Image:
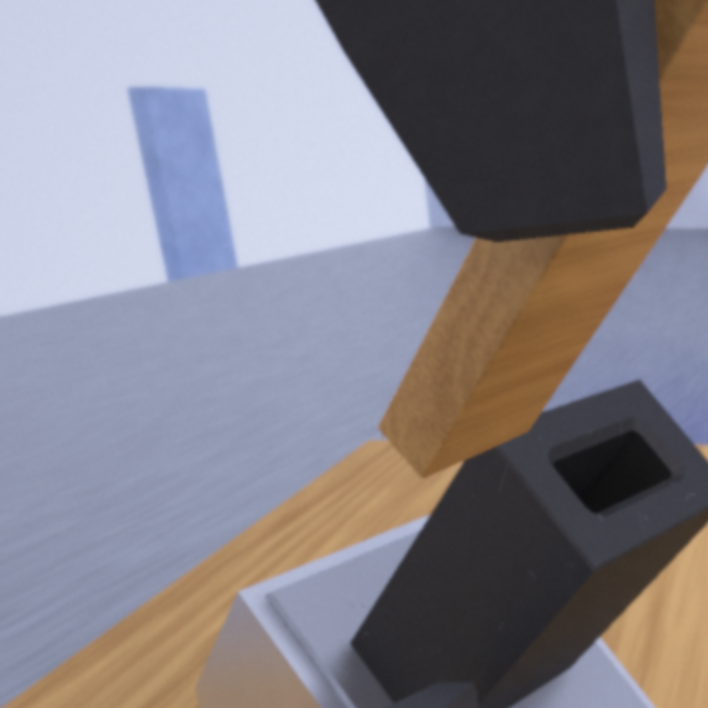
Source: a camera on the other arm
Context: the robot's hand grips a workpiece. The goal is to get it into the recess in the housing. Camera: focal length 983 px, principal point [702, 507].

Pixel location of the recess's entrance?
[620, 463]

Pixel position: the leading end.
[454, 433]

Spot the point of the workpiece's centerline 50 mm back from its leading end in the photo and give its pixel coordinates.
[686, 47]

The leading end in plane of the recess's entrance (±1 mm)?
no

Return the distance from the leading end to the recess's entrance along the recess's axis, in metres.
0.0107 m

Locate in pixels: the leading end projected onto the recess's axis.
[658, 416]

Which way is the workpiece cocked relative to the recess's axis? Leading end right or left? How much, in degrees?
0°

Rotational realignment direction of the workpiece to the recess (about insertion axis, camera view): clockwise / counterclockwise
clockwise

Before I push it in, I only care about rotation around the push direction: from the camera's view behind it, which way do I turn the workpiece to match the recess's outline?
Clockwise

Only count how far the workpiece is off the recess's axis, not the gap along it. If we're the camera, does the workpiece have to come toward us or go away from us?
away from us

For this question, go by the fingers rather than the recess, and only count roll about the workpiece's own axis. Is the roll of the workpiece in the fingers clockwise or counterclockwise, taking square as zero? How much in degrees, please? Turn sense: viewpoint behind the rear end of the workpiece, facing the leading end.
clockwise, 21°

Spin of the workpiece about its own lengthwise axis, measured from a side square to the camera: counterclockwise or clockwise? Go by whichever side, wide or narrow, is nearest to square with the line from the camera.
clockwise

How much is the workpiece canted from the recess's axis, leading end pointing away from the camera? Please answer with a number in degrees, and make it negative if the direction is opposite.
0
